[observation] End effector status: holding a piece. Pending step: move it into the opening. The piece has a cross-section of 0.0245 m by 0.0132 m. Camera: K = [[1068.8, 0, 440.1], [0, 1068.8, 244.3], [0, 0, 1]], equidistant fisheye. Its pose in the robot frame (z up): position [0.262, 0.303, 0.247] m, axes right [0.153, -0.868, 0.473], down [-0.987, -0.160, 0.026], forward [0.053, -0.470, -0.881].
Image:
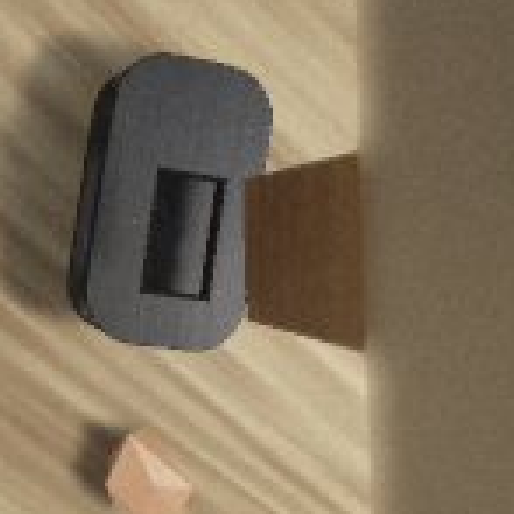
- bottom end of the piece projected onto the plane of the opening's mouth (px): [208, 242]
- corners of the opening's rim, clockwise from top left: [161, 171], [222, 182], [205, 296], [144, 288]
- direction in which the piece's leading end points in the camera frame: [-0.41, 0.00, 0.91]
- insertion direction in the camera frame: [-0.47, -0.03, 0.88]

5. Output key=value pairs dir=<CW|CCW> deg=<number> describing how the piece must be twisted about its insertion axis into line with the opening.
dir=CW deg=10
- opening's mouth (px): [183, 234]

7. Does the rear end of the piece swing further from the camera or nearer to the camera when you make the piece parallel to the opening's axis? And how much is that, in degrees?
further, 4°
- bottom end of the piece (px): [280, 248]
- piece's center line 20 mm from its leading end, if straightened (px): [323, 252]

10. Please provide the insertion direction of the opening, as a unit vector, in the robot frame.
[0.00, 0.00, -1.00]

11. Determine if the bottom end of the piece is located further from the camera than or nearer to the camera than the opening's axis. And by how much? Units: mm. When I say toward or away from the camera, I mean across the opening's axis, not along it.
further, 6 mm

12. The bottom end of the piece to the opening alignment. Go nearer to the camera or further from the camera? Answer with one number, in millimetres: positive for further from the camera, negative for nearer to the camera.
-6

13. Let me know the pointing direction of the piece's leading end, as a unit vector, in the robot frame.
[-0.01, -0.08, -1.00]
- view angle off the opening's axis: 14°
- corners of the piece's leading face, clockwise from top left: [242, 179], [314, 178], [319, 316], [246, 320]

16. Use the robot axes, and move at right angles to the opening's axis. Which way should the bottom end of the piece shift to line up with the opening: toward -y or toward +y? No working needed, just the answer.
+y

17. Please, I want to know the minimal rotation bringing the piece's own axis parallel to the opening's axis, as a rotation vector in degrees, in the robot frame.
[4, -1, 0]
